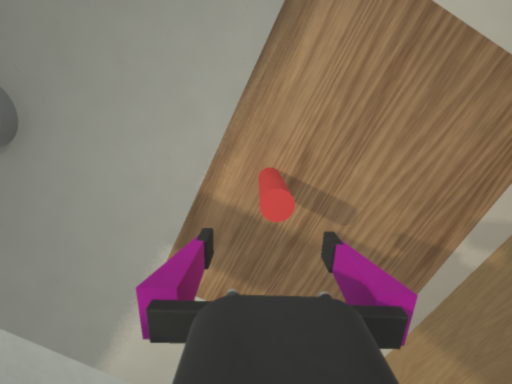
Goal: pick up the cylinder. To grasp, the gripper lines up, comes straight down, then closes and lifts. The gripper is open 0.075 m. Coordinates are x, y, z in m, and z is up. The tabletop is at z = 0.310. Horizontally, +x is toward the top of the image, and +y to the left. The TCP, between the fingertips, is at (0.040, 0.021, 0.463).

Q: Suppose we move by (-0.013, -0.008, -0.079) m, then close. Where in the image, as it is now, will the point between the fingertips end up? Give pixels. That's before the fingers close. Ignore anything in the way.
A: (272, 217)

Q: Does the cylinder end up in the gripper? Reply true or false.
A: false
